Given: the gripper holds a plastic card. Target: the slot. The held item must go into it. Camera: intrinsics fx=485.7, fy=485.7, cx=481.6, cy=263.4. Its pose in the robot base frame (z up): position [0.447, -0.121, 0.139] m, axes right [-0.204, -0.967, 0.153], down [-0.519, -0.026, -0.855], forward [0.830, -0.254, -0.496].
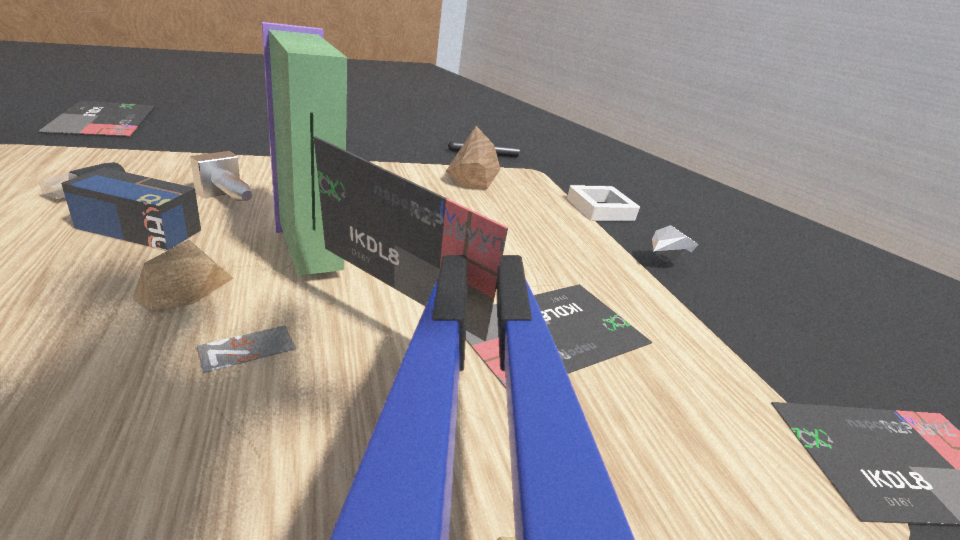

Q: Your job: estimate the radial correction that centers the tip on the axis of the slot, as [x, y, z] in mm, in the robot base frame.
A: [0.0, 0.2, 3.4]

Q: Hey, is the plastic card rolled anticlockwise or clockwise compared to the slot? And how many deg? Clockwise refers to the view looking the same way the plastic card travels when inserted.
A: anticlockwise, 8.0°

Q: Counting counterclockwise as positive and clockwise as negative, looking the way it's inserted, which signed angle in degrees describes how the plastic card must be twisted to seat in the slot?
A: -8.0°

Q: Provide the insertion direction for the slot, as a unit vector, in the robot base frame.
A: [0.97, 0.26, 0.00]

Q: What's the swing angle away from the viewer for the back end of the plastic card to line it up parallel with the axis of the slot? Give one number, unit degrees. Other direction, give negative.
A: -17.6

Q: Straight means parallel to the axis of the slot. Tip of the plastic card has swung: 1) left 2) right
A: 1

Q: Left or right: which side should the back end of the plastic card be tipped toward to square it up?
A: Left

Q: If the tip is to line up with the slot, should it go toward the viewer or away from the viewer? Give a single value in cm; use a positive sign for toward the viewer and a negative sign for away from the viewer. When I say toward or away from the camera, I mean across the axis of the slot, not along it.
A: +0.32

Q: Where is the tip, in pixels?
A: (320, 196)

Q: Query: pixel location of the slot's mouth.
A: (312, 175)

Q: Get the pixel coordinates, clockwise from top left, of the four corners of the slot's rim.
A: (309, 114), (313, 114), (315, 229), (312, 230)

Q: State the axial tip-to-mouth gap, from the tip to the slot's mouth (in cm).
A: 1.46 cm

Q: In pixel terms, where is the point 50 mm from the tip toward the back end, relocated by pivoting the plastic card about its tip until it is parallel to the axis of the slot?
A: (350, 257)

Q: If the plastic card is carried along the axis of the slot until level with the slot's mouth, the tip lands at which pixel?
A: (313, 183)
